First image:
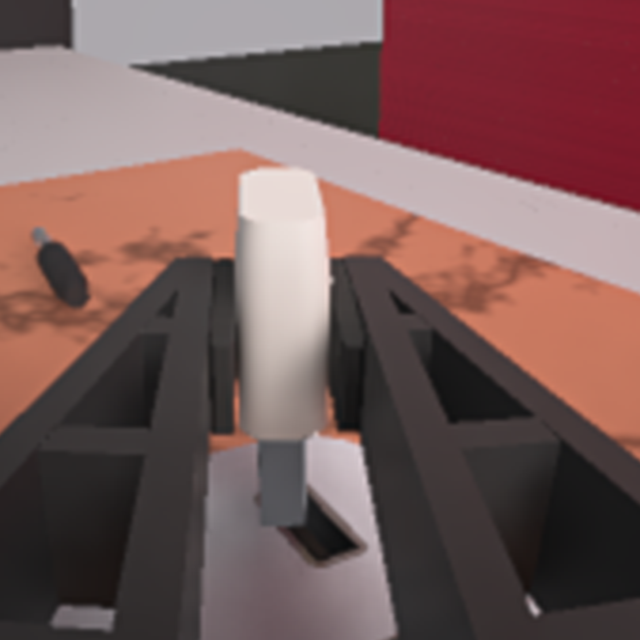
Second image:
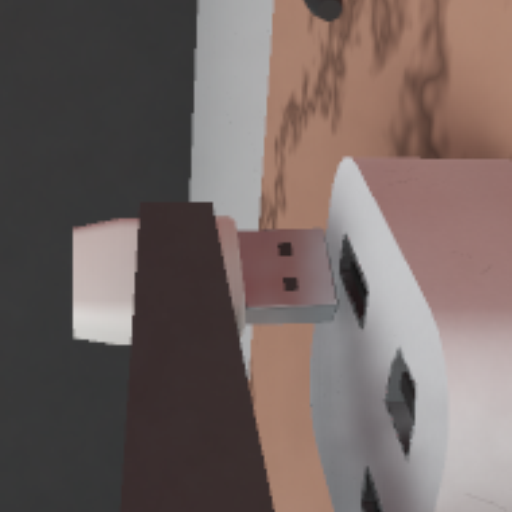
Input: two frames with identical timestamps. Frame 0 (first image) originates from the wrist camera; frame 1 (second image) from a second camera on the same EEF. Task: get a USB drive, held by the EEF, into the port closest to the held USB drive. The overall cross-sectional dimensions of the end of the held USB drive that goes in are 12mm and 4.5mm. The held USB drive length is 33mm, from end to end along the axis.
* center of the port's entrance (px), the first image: (308, 522)
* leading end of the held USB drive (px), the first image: (280, 491)
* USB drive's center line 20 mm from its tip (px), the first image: (280, 325)
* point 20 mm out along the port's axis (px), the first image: (315, 355)
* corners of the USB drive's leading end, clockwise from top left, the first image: (257, 458), (299, 457), (305, 526), (259, 528)
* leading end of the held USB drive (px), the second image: (328, 274)
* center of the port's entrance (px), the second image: (353, 279)
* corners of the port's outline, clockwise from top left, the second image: (345, 238), (367, 290), (362, 324), (340, 270)
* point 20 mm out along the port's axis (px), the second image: (197, 278)
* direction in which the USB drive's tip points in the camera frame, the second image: [1.00, -0.02, 0.07]
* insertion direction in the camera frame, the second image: [1.00, 0.01, 0.07]
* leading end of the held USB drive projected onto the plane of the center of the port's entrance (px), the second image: (346, 274)
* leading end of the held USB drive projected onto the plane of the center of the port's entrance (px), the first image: (280, 508)
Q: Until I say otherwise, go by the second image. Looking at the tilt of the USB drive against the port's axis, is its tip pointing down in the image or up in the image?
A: up
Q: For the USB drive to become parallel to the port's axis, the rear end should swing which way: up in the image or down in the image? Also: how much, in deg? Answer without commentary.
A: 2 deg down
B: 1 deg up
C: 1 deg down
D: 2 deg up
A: D
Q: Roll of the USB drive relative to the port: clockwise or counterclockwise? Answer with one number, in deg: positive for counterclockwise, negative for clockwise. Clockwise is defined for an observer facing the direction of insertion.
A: -25
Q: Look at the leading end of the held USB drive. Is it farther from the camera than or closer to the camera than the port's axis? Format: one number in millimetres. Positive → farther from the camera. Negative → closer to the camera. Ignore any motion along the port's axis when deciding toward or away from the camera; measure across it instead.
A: 4
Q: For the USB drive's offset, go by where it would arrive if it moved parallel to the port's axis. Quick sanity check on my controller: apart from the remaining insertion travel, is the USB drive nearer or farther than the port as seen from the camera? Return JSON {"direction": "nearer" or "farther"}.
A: {"direction": "farther"}
